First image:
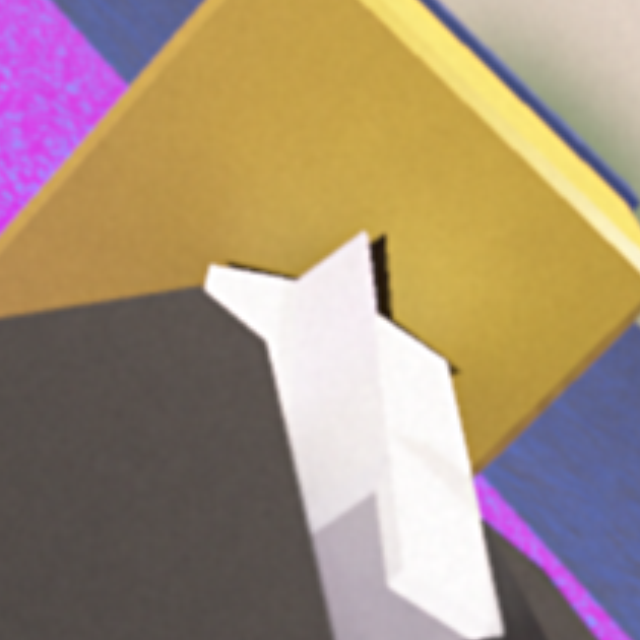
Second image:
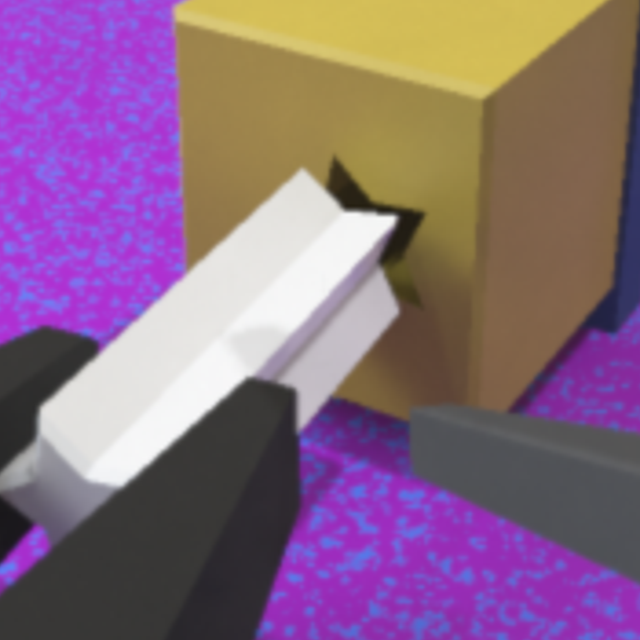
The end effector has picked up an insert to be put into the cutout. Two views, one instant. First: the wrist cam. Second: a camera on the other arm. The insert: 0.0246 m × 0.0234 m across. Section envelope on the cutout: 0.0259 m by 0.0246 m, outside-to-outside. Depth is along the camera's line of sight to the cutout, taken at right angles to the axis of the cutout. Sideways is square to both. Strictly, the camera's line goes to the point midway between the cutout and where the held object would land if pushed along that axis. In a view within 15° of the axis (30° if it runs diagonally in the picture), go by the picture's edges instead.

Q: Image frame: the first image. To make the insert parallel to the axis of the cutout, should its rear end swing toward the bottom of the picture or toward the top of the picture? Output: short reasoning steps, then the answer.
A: Leading end at (313, 347)
30 mm back along its center line: (312, 451)
If it were straight, that would be at (289, 428)
The difference has a component of 22.2 px toward the bottom of the picture
At about 11.6 px/mm, that's 22.2 / 11.6 = 1.9 mm
Its rear end leans asin(1.9 / 30) = 4° that way, so its leading end points toward the top of the picture
Answer: Up
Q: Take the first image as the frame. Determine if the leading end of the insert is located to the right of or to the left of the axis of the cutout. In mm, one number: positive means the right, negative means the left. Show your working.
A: Leading end at (313, 347), cutout at (327, 354)
Gap along the axis ≈ 3.3 mm
Pushed straight in, it lands at (315, 340)
Its miss has a component of 12.1 px to the left
Scale that way ≈ 10.0 px/mm
Offset = 12.1 / 10.0 = 1.2 mm
Answer: -1.2
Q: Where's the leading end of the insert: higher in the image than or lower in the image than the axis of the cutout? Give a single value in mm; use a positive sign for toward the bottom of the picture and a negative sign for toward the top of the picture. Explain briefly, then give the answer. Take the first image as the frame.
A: Leading end at (313, 347), cutout at (327, 354)
Gap along the axis ≈ 3.3 mm
Pushed straight in, it lands at (315, 340)
Its miss has a component of 13.5 px toward the top of the picture
Scale that way ≈ 9.79 px/mm
Offset = 13.5 / 9.79 = 1.4 mm
Answer: -1.4
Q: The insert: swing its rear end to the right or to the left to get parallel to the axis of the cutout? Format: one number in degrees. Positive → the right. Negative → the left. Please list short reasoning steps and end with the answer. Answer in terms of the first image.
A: Leading end at (313, 347)
30 mm back along its center line: (312, 451)
If it were straight, that would be at (289, 428)
The difference has a component of 23.2 px to the right
At about 12.02 px/mm, that's 23.2 / 12.02 = 1.9 mm
Its rear end leans asin(1.9 / 30) = 4° that way, so its leading end points to the left
Answer: -4
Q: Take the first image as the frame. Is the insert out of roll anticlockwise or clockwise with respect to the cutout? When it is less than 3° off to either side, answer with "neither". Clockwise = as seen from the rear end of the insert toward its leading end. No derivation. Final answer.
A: neither
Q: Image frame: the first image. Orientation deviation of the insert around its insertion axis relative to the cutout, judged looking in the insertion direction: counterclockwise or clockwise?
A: counterclockwise
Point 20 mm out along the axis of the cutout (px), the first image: (314, 404)
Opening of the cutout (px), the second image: (358, 241)
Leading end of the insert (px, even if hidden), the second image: (335, 246)
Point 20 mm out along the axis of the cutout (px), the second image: (282, 305)
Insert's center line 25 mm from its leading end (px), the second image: (250, 334)
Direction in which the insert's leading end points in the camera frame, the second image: [0.37, -0.42, 0.83]
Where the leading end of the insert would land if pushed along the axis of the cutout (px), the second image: (347, 236)
